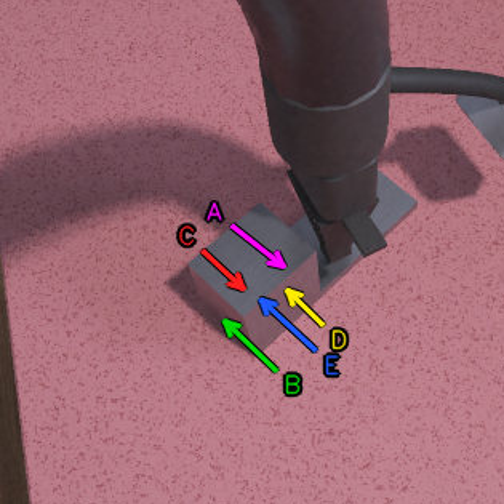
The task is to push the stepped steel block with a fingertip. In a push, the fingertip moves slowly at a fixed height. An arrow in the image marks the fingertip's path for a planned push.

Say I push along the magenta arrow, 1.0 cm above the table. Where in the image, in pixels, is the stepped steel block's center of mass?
[274, 271]

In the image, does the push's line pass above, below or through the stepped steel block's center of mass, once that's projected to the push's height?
Above it

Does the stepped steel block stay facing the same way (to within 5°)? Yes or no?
No
